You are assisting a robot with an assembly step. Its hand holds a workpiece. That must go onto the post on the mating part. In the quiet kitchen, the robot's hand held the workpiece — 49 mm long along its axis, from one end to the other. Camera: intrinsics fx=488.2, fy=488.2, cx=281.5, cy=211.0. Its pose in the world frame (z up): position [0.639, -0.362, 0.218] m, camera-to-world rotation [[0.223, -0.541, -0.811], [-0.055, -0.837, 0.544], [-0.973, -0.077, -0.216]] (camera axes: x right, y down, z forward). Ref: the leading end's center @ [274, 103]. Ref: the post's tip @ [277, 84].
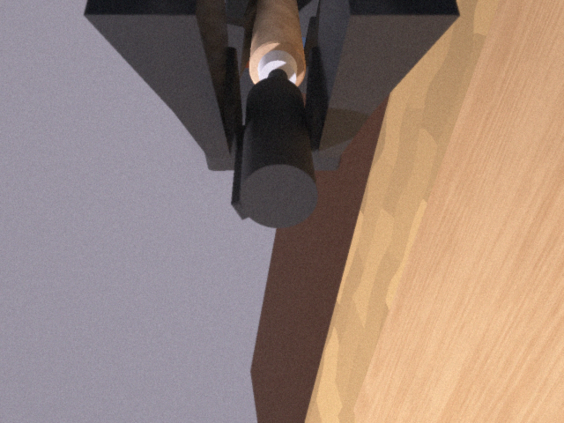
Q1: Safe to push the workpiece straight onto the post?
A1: No. Shift the workpiece 1 mm right and 1 mm toward the camera. Then guide it straight on.
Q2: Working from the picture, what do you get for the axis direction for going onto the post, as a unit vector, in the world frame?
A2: [-0.30, 0.95, -0.11]
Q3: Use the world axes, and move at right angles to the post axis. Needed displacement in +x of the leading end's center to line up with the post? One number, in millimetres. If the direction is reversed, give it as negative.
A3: 1
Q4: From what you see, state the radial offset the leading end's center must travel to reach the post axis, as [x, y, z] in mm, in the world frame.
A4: [1.1, 0.2, -0.8]
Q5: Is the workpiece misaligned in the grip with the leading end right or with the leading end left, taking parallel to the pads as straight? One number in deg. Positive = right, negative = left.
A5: -1
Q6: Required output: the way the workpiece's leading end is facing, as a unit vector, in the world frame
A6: [-0.33, 0.94, -0.10]
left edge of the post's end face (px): [271, 84]
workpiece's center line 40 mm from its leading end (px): [278, 176]
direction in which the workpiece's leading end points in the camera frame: [-0.03, -0.60, 0.80]
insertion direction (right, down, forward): [-0.02, -0.62, 0.78]
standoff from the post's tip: 12 mm
